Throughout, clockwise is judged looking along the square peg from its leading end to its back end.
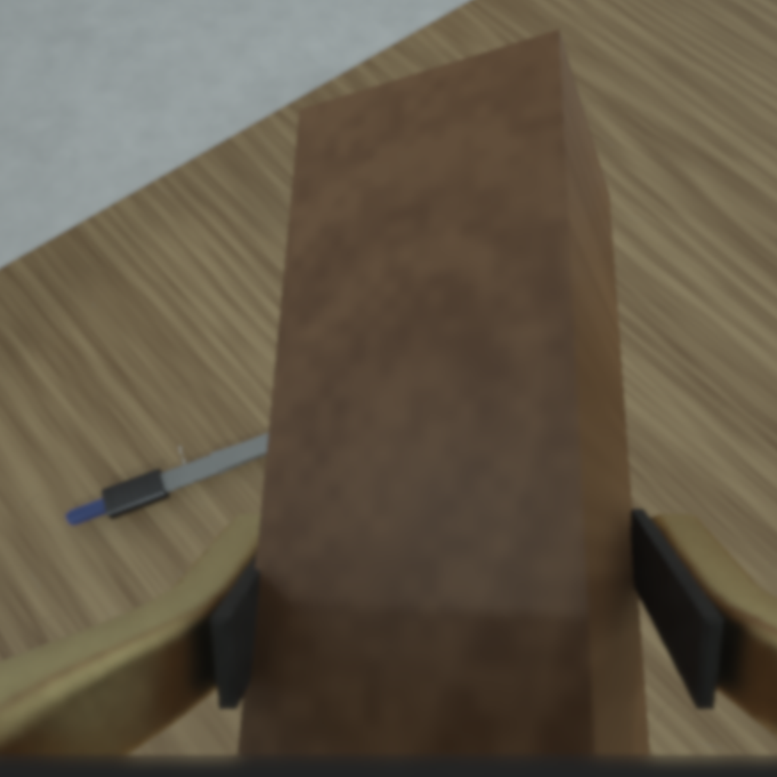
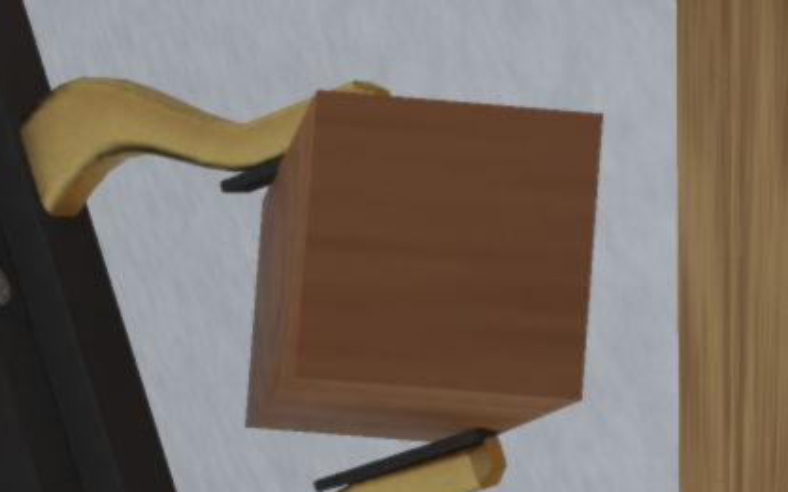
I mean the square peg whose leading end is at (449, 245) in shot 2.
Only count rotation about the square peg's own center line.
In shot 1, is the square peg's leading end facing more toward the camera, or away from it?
away

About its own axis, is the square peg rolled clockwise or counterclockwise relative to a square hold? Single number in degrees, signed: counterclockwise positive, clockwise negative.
-22

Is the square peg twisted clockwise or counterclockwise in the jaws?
clockwise
